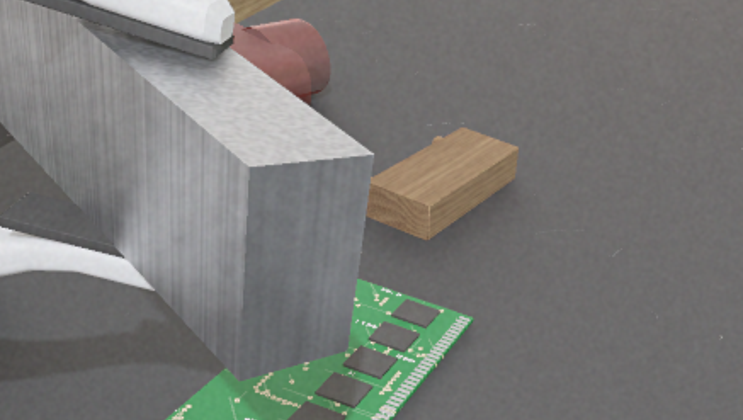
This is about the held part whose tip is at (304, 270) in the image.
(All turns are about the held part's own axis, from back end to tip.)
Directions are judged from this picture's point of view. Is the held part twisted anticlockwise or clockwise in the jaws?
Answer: anticlockwise
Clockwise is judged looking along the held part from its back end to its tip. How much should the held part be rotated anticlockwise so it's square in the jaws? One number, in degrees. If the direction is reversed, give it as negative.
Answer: +6
